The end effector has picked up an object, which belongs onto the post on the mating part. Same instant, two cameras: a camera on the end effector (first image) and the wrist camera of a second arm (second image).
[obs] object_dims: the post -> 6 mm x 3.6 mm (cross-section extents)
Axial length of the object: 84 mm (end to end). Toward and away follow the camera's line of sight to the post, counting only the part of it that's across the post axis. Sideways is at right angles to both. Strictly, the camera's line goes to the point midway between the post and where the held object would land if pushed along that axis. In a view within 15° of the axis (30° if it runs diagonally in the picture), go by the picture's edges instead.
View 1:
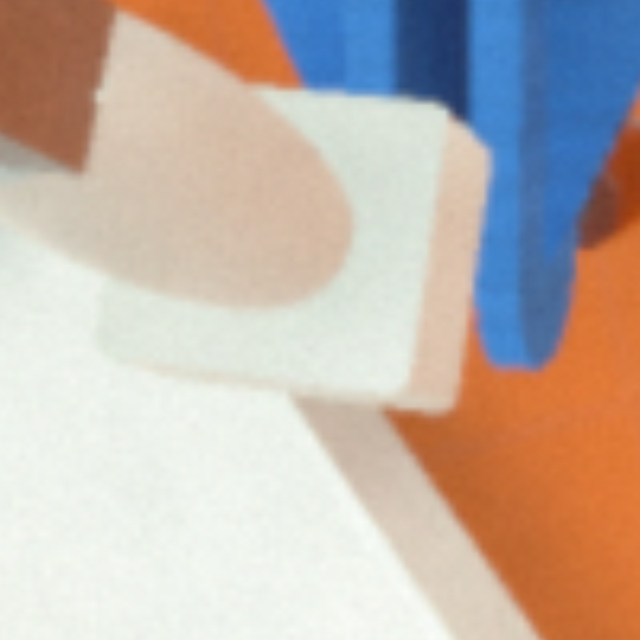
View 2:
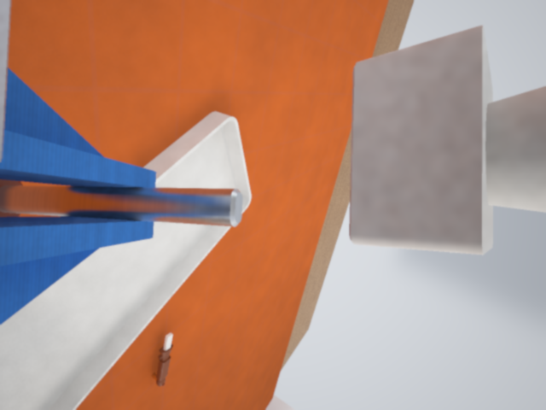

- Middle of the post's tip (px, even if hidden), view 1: (351, 310)
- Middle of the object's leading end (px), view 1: (327, 260)
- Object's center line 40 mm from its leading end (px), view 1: (45, 107)
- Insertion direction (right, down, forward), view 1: [0.27, 0.04, 0.96]
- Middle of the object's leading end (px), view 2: (377, 164)
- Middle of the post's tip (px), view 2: (238, 207)
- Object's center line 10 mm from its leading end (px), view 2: (483, 155)
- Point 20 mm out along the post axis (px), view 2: (372, 212)
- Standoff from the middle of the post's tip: 20.7 mm
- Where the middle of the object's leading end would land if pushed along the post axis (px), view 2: (218, 166)
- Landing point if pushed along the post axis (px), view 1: (433, 214)
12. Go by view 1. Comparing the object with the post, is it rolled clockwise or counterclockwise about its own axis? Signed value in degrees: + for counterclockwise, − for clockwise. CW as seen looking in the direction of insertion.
0
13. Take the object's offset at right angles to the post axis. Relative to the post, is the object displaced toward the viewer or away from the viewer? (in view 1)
Toward the viewer
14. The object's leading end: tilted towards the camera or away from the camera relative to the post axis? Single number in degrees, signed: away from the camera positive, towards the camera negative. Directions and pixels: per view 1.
10
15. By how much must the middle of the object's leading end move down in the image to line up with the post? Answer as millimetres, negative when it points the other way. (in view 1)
3.4
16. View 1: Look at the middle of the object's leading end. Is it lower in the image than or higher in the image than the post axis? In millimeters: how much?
Higher, 3.4 mm
